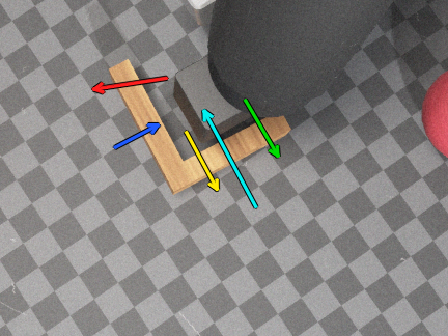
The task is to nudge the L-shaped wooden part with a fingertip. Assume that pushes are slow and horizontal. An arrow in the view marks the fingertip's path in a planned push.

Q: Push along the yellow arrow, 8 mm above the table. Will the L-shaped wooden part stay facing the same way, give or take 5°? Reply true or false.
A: true
